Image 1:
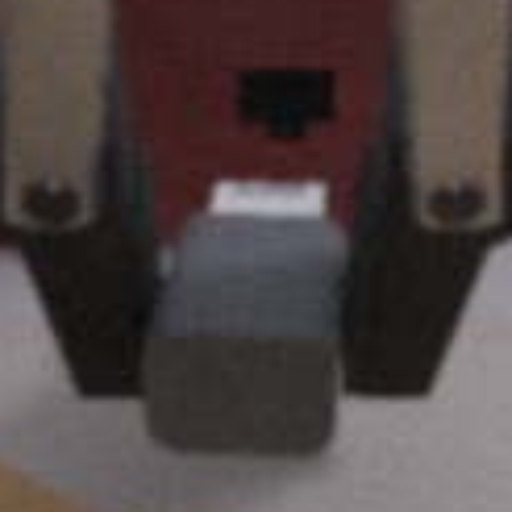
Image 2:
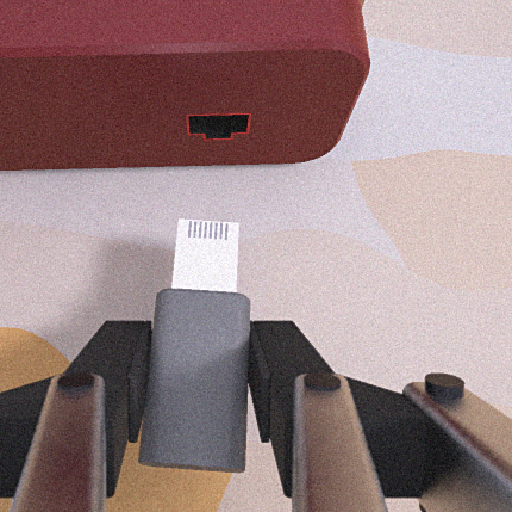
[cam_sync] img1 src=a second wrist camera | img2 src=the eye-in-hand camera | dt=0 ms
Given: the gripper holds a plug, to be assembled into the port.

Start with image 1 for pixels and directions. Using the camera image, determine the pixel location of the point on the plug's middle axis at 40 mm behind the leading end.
(242,380)

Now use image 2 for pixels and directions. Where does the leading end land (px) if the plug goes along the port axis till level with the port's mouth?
(205,136)

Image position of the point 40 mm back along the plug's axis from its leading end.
(193,446)

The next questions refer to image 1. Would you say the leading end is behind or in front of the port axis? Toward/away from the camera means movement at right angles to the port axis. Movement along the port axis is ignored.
Behind

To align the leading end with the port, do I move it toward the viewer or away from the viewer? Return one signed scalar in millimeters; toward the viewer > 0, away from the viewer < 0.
4.4

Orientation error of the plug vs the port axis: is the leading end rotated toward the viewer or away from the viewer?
Away

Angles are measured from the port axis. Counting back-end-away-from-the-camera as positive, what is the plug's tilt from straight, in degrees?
-6 degrees

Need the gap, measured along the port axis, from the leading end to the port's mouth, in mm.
20.6 mm

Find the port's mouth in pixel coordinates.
(286,96)

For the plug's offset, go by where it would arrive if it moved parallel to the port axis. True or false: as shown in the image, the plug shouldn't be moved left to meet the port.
True

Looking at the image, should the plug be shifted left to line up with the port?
No

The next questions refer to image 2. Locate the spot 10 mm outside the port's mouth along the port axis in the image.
(220,168)

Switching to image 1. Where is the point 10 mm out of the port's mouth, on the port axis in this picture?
(290,131)

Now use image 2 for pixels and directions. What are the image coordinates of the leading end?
(208,227)

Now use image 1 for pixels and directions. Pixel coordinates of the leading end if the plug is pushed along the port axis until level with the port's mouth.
(265,134)

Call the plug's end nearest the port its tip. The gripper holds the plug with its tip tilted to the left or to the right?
The tip is tilted to the right.

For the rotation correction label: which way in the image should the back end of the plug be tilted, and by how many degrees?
Right, 5°

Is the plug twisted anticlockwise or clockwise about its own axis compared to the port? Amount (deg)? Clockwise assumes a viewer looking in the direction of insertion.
Clockwise, 1 degree

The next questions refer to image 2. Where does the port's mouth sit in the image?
(218,124)

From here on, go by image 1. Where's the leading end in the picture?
(270,213)

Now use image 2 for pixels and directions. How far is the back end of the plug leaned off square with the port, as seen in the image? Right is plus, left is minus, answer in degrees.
-5°

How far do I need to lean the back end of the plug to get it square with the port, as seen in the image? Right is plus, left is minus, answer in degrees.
5°

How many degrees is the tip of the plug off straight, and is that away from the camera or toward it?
6°, away from the camera
